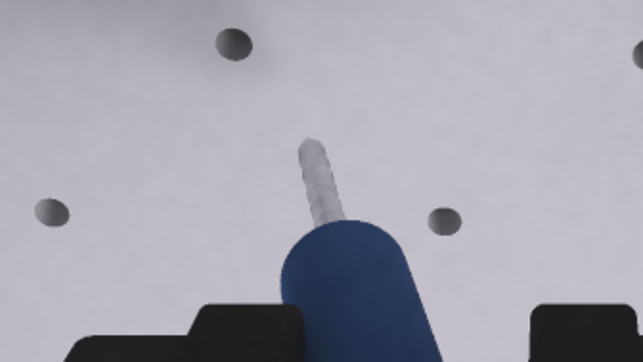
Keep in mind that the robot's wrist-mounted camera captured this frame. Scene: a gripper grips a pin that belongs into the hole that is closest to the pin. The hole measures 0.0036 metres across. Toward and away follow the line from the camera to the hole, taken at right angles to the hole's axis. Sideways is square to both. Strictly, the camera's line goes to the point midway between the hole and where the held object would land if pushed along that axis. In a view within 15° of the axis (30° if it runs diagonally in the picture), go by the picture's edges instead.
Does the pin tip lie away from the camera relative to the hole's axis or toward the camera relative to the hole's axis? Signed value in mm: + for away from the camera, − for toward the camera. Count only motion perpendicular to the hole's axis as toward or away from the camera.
2
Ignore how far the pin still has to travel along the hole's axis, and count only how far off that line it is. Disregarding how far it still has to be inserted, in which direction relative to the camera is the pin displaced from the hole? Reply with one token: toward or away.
away
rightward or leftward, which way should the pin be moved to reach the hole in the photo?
leftward
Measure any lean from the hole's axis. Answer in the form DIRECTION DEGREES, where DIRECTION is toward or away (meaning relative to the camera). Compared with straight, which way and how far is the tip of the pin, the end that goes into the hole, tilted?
away 16.0
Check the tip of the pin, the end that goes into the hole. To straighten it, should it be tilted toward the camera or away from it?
Toward the camera
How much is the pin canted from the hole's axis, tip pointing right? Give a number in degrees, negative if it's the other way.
-8.9
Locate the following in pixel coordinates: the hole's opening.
[233, 44]
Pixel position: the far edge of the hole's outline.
[229, 59]
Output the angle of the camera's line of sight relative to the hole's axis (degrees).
30.4°
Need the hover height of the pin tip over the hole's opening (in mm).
10 mm
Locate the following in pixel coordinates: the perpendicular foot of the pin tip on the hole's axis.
[213, 93]
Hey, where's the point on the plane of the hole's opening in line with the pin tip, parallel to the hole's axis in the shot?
[322, 88]
